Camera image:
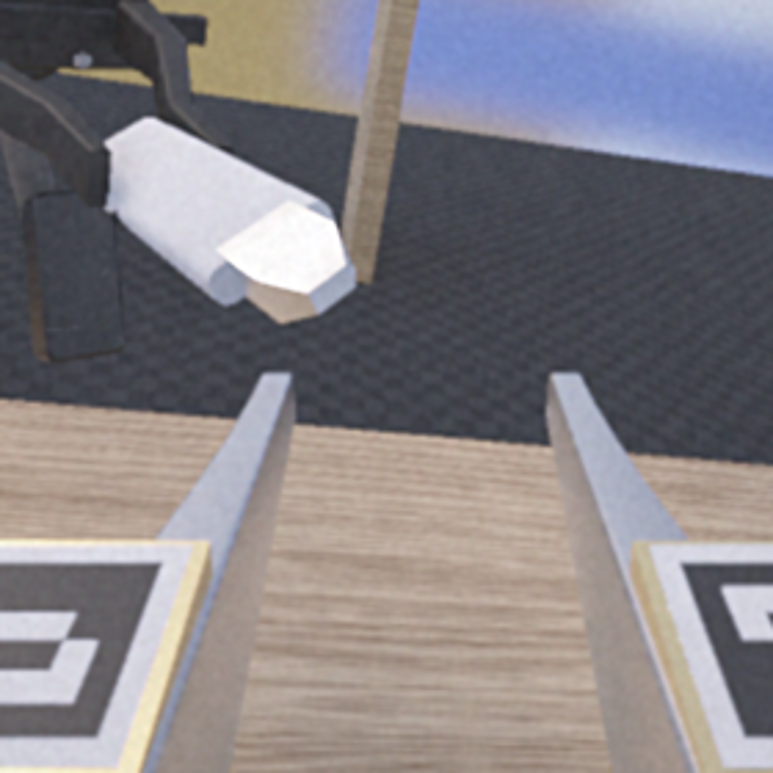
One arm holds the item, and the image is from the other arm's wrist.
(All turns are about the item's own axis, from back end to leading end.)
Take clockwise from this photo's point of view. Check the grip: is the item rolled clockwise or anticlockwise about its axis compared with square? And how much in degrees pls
anticlockwise, 30°
